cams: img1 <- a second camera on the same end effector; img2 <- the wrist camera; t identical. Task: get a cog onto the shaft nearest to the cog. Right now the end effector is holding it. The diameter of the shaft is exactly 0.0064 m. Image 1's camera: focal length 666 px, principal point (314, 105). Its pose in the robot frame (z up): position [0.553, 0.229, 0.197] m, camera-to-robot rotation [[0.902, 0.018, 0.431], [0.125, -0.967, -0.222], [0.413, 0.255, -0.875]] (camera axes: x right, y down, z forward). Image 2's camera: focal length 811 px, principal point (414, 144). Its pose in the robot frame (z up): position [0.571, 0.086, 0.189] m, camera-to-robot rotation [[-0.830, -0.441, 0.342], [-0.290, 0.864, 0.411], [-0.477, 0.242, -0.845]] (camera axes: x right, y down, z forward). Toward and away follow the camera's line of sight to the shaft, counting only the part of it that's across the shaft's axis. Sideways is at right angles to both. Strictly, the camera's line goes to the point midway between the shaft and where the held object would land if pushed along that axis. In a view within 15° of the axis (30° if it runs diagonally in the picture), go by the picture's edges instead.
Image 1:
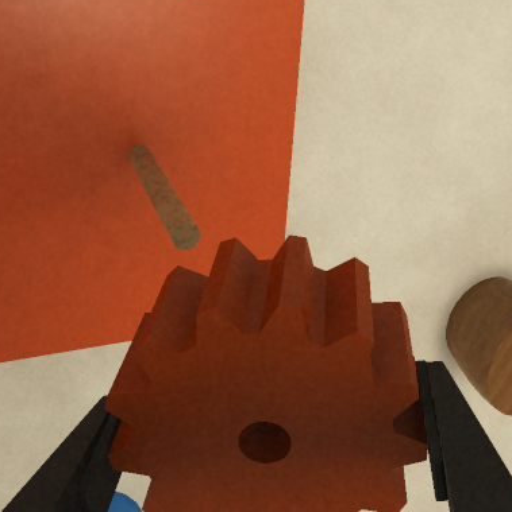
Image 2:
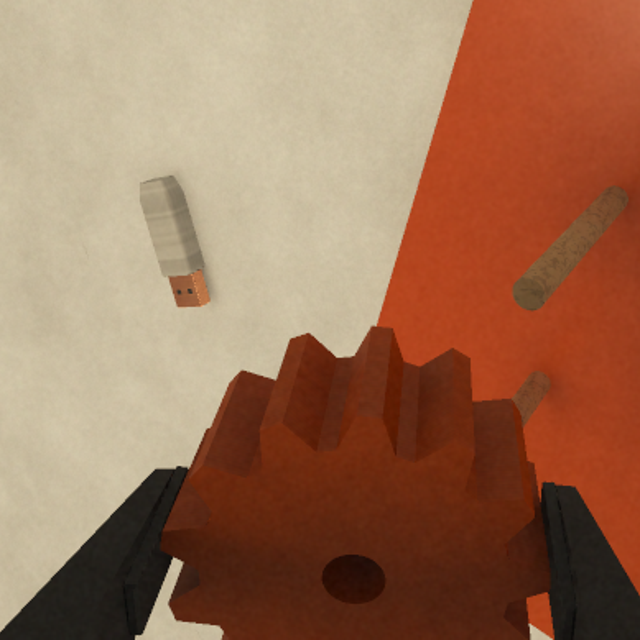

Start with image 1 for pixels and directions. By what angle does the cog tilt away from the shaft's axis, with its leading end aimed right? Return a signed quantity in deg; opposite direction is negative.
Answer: 25.1

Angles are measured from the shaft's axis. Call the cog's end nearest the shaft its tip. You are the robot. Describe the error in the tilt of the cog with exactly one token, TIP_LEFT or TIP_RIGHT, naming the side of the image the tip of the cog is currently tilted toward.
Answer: TIP_RIGHT

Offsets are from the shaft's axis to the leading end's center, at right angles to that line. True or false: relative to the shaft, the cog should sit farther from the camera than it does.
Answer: True
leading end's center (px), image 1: (276, 355)
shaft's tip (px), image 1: (186, 237)
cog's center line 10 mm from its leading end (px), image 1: (270, 402)
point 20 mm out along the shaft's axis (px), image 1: (210, 280)
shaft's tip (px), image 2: (528, 294)
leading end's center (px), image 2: (367, 470)
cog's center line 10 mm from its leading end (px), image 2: (360, 529)
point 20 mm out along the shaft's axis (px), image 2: (484, 343)
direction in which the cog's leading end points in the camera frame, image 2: [0.04, -0.32, 0.95]
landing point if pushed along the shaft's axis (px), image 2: (515, 307)
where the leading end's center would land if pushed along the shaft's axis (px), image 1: (193, 221)

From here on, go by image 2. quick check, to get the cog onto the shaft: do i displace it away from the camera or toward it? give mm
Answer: toward the camera, 4.0 mm

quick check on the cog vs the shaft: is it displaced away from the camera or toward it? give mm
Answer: away from the camera, 4.0 mm
